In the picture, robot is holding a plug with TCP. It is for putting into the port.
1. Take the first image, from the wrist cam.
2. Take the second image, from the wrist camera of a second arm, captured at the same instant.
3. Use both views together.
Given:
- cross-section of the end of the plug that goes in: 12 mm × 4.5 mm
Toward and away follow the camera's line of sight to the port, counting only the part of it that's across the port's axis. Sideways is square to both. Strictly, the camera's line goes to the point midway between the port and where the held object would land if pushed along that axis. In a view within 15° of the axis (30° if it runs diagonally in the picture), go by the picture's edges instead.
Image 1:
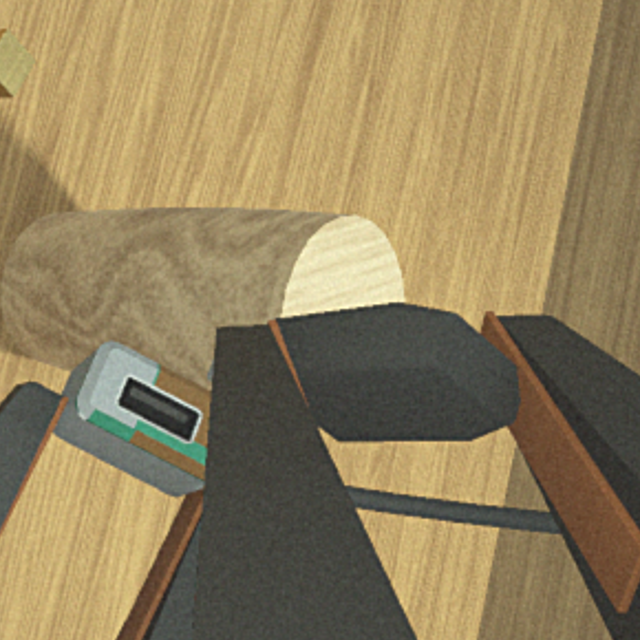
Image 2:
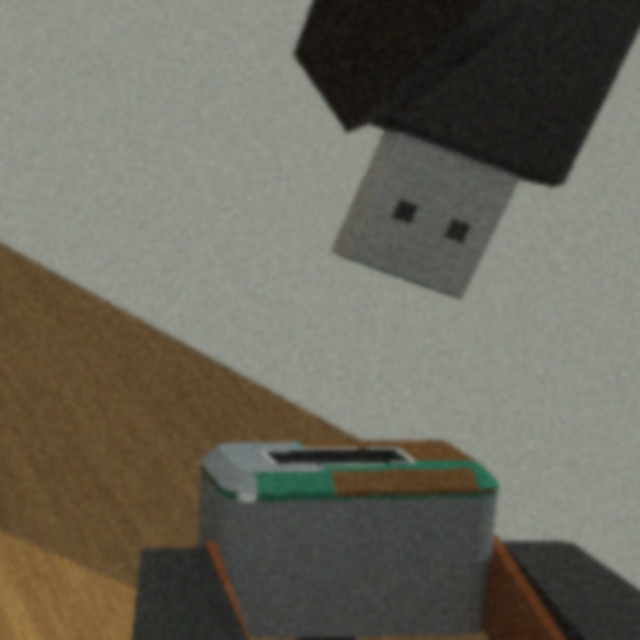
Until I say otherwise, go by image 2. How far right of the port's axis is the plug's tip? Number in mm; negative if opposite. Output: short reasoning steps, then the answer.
Tip at (395, 275), port at (336, 456)
Gap along the axis ≈ 17.0 mm
Pushed straight in, it lands at (381, 450)
Its miss has a component of 43.6 px right
Scale that way ≈ 11.02 px/mm
Offset = 43.6 / 11.02 = 4.0 mm
=> +4.0

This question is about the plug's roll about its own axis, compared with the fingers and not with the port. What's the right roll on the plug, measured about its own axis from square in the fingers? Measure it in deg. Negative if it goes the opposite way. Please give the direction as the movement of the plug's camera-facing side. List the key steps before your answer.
Across its tip, its midline runs from (336, 254) to (452, 296)
Square in the fingers, that would run from (355, 263) to (432, 288)
So it's rolled about 30° left
=> -30

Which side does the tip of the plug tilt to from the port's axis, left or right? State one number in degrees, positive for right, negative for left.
-20

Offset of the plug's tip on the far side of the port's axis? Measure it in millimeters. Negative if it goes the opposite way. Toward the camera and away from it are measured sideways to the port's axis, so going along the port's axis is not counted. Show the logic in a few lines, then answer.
Image 2: tip at (395, 275), port at (336, 456)
Image 1: tip at (239, 385), port at (158, 409)
Let g be the gap along the axis, d the offset away from image 2's camera, and s the offset to the right in image 2
s ≈ 4.0 mm
In image 2 it looks 17.3 mm out along the axis: 0.96 g + 0.26 d = 17.3
In image 1 it looks 11.2 mm out along the axis: 0.43 g + 0.87 d + 0.23 s = 11.2
Solving: g = 17.1 mm, d = 3.4 mm
=> +3.4
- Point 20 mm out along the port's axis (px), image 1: (213, 375)
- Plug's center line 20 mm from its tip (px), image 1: (355, 377)
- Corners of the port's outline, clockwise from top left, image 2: (264, 451), (393, 448), (412, 462), (278, 465)
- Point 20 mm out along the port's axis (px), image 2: (351, 247)
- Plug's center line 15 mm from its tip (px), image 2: (467, 120)
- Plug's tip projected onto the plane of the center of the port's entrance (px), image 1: (190, 413)

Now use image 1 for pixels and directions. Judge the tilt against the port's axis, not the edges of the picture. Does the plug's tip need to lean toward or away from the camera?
It needs to lean away from the camera.
